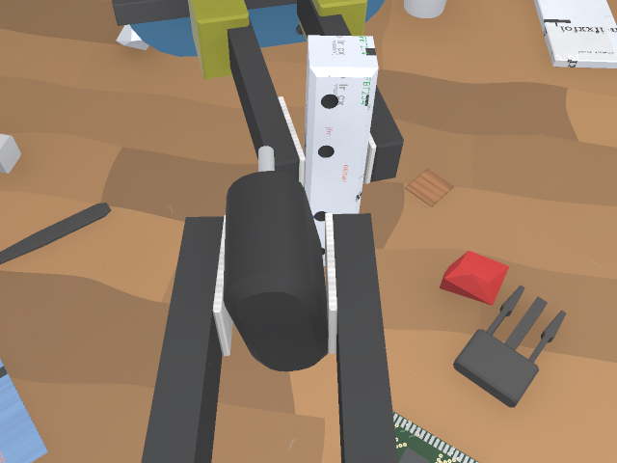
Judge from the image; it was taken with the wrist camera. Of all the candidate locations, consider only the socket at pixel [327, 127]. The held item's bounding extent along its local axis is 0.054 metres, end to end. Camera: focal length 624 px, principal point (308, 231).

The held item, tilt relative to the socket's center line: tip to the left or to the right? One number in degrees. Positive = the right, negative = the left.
-2
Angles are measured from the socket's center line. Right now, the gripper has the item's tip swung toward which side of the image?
Left
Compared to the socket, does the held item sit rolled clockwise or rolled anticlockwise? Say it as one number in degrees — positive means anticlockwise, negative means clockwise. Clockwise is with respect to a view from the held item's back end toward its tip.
+14
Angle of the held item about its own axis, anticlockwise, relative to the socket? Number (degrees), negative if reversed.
+14
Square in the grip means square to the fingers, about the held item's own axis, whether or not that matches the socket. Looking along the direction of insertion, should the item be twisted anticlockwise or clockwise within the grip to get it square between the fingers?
clockwise
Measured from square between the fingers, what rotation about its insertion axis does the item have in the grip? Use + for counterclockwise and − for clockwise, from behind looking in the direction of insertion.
11°
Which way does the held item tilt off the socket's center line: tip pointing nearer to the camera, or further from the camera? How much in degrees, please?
0°
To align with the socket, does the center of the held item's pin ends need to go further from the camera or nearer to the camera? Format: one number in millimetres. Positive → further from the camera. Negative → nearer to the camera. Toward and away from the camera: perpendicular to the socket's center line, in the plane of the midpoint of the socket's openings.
-5.0
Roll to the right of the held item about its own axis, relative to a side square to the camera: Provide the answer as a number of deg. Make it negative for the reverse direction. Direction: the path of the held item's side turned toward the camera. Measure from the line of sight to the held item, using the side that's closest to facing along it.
-12
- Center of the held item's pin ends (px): (274, 174)
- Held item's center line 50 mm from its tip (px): (280, 319)
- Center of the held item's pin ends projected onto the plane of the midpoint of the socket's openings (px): (274, 142)
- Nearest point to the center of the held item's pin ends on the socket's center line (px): (330, 160)
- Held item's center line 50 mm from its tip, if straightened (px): (272, 319)
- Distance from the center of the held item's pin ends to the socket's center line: 17.0 mm
